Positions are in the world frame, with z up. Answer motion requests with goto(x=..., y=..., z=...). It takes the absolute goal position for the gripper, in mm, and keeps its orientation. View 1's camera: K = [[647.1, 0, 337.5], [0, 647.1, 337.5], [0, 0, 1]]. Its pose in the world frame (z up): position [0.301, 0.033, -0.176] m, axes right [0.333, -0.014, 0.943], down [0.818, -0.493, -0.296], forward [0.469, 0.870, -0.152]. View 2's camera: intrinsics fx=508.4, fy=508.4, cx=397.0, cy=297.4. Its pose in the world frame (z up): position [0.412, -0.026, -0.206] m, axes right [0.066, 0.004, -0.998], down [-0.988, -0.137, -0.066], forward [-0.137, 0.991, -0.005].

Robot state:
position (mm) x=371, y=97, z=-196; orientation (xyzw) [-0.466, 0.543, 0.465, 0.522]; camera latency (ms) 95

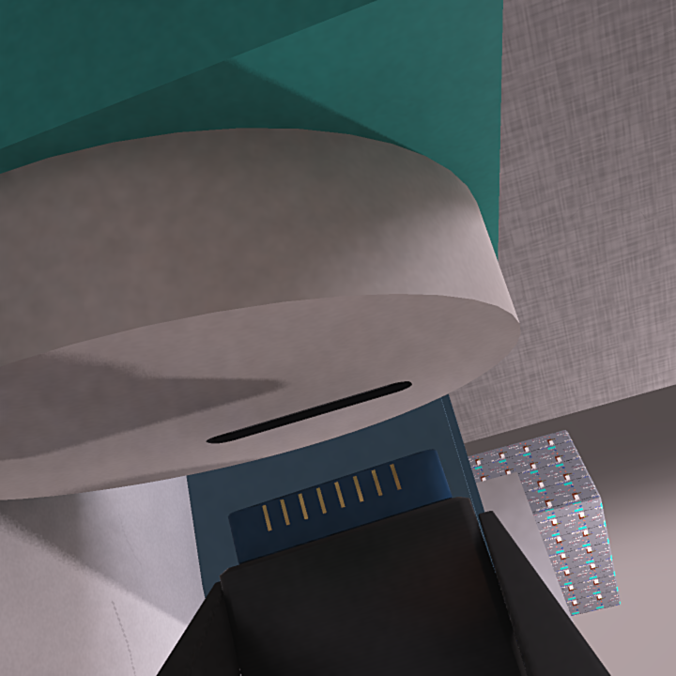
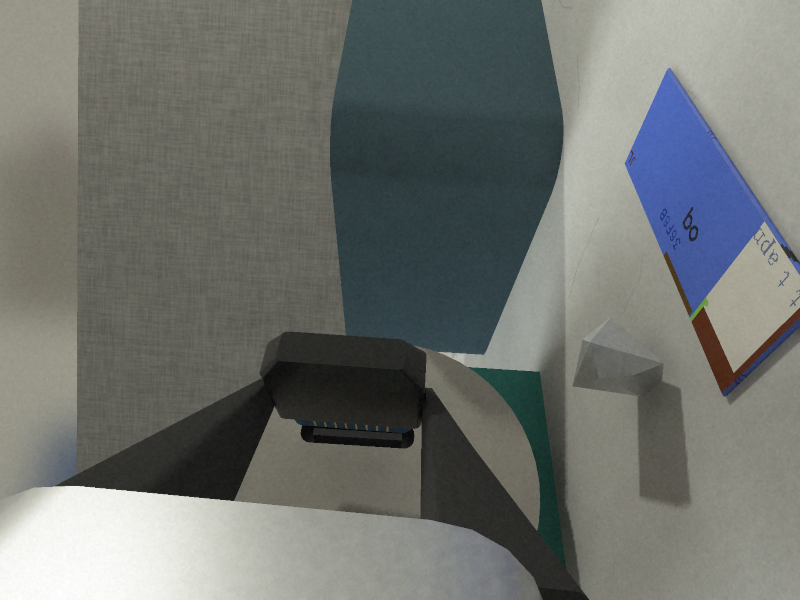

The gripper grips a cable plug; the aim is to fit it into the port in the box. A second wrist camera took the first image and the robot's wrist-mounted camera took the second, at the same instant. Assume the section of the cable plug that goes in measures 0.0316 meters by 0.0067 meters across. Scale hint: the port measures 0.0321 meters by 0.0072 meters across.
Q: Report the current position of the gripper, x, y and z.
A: x=371, y=97, z=-196
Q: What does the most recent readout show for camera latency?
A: 95 ms
